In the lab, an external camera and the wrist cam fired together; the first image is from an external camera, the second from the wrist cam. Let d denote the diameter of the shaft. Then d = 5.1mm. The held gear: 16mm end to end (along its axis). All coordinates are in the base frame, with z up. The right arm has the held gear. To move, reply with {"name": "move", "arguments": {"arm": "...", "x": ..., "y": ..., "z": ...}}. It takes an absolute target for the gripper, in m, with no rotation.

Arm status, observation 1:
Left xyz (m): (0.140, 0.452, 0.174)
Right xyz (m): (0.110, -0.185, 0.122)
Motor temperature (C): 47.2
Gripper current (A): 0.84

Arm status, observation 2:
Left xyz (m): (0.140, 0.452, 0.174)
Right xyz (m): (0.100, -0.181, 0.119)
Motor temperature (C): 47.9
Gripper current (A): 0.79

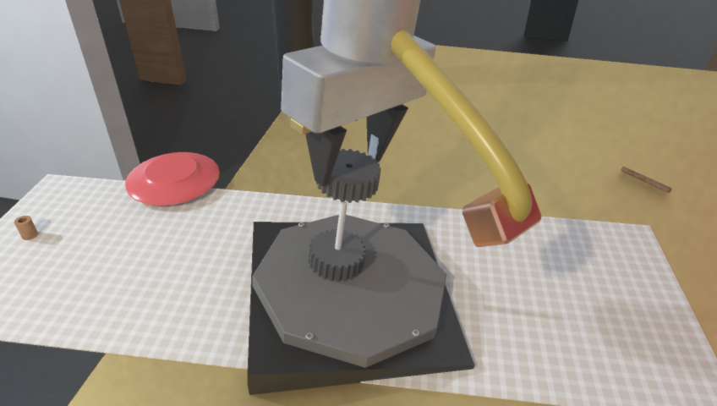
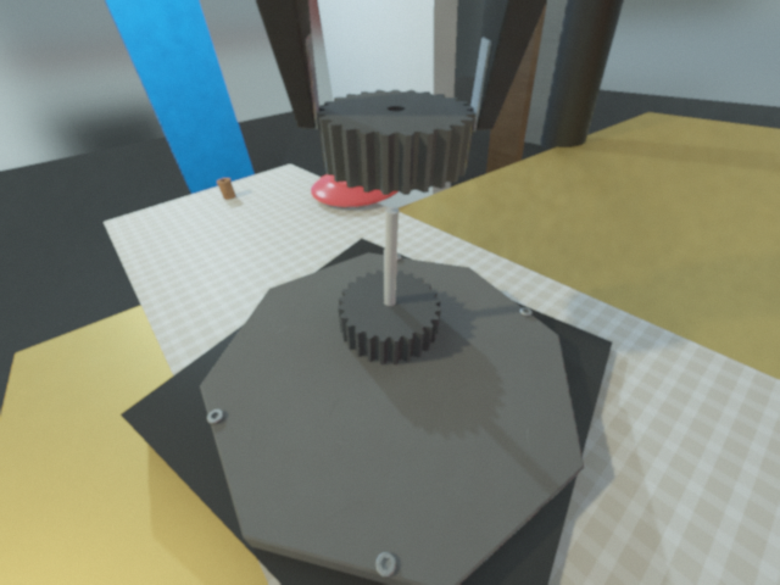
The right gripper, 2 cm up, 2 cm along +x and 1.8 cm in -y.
{"name": "move", "arguments": {"arm": "right", "x": 0.120, "y": -0.199, "z": 0.139}}
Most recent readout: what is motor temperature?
47.9 C
